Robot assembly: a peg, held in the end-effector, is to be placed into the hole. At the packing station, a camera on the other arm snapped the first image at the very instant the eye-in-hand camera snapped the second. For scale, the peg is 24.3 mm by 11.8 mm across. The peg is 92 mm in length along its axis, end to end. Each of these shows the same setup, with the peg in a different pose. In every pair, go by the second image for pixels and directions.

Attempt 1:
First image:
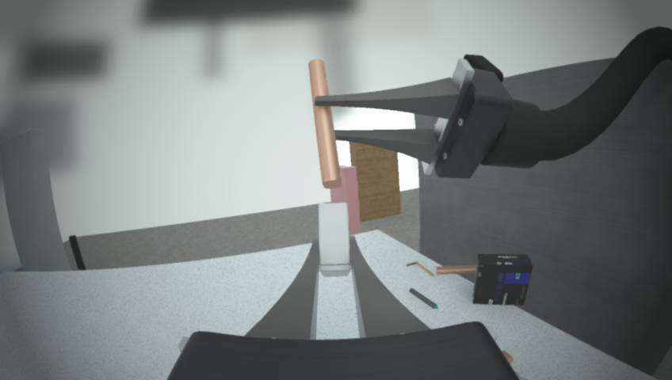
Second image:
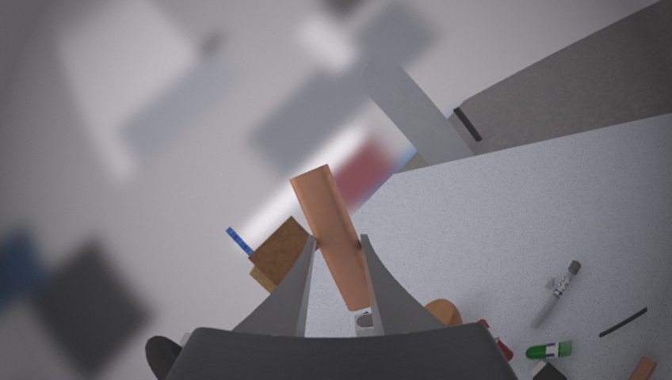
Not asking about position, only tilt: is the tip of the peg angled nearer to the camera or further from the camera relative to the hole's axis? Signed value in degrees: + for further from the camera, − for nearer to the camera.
-5.3
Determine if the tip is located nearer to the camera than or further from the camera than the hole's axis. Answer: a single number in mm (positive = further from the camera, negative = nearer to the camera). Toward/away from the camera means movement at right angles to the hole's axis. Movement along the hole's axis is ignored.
0
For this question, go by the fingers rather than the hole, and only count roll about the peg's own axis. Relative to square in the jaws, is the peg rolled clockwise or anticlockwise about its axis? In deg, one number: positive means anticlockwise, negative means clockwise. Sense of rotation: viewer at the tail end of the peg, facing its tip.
-7.0
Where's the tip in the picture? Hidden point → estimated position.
[365, 303]
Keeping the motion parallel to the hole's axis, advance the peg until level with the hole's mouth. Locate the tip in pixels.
[367, 320]
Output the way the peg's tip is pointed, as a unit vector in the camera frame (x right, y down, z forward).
[0.38, 0.92, 0.10]

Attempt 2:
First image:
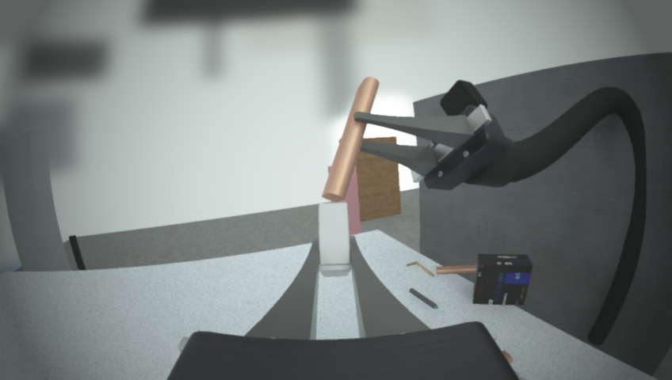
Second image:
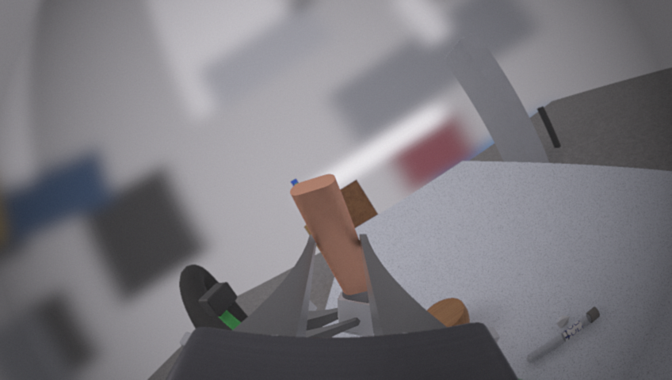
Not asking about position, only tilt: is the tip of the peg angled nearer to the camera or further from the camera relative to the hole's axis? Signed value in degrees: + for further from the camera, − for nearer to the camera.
16.5
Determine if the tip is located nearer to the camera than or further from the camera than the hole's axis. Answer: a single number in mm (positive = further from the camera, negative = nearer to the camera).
0
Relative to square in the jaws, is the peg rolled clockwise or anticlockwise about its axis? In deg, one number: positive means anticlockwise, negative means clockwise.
2.9
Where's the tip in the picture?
[358, 286]
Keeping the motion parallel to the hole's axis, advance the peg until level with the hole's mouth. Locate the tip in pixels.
[358, 295]
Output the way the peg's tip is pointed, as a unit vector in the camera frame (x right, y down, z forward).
[0.31, 0.79, 0.53]

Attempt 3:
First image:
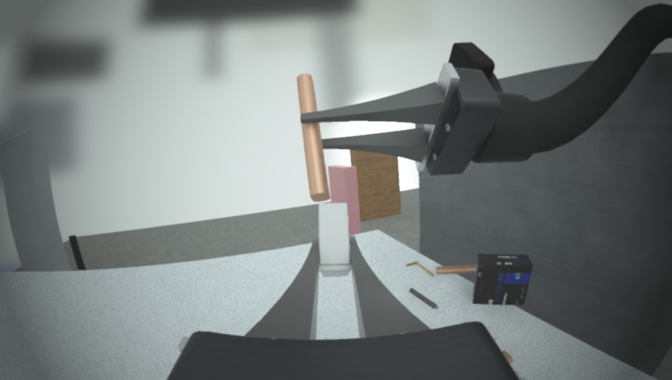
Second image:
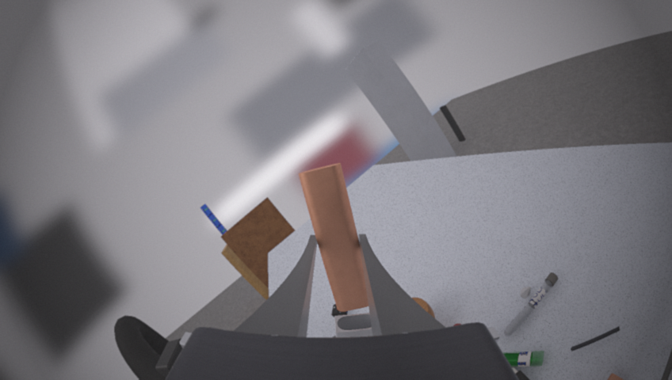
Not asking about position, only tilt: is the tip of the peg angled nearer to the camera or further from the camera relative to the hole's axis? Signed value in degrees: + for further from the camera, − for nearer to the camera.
-5.4
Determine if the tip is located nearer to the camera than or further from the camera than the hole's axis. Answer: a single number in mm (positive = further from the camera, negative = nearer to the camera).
8
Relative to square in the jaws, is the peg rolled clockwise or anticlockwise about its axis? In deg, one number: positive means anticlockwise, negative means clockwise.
-0.8
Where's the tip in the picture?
[354, 304]
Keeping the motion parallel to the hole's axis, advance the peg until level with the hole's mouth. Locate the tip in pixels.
[354, 314]
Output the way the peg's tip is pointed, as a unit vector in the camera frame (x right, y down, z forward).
[0.24, 0.96, 0.17]
